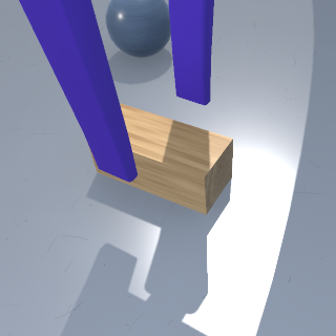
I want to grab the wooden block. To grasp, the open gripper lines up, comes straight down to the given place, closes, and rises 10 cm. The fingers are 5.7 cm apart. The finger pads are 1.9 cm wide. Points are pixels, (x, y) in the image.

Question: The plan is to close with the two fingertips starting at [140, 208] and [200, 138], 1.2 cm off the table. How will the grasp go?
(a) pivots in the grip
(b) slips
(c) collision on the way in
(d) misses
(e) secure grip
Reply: e
